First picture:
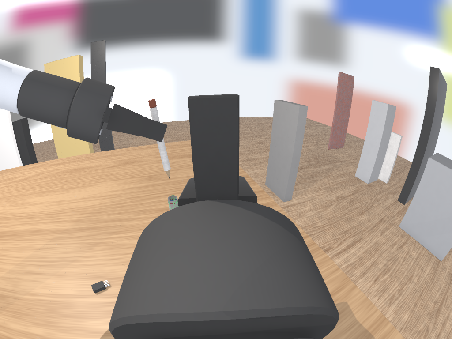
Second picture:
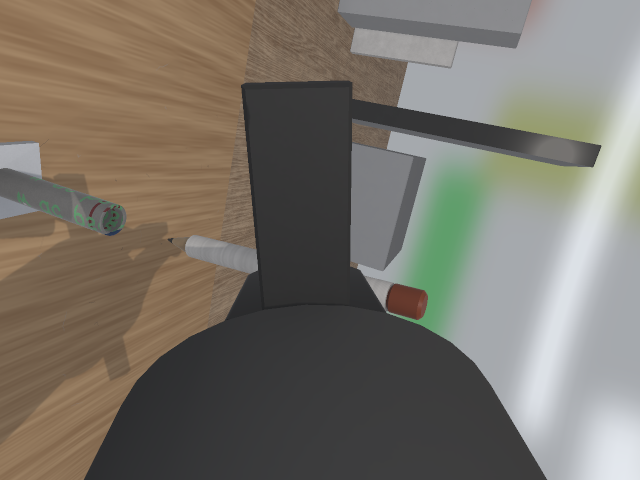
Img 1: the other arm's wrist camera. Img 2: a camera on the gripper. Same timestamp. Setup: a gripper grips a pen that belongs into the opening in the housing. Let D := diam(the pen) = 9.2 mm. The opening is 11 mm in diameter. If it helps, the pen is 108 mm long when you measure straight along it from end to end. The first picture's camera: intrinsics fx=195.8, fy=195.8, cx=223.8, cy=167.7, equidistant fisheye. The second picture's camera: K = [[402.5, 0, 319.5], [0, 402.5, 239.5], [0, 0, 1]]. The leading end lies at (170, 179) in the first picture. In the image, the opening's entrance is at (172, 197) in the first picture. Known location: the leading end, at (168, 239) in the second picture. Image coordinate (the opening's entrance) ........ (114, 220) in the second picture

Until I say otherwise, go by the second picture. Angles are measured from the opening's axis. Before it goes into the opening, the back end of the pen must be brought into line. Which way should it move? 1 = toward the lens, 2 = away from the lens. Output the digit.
2
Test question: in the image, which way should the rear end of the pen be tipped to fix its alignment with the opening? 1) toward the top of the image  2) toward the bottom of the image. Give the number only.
2
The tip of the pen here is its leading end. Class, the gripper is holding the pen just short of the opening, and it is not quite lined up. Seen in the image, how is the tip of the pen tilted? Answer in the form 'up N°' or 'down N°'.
down 3°
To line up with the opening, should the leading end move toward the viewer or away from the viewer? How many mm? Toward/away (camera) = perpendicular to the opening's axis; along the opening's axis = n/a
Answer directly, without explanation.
0 mm
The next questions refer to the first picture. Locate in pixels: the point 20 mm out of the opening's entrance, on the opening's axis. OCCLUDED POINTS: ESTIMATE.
(170, 185)
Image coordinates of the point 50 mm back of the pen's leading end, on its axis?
(161, 144)
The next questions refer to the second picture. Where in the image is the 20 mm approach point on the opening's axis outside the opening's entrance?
(149, 232)
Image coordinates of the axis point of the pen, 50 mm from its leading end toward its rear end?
(265, 264)
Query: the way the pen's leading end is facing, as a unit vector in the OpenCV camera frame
[-0.88, -0.18, 0.45]
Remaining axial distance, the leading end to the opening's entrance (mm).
30 mm
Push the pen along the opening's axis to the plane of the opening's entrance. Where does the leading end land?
(113, 220)
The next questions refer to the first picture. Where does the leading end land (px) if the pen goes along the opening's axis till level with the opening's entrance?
(172, 197)
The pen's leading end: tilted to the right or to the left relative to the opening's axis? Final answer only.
right
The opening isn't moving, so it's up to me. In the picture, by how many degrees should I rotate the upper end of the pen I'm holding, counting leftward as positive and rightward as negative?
-8°
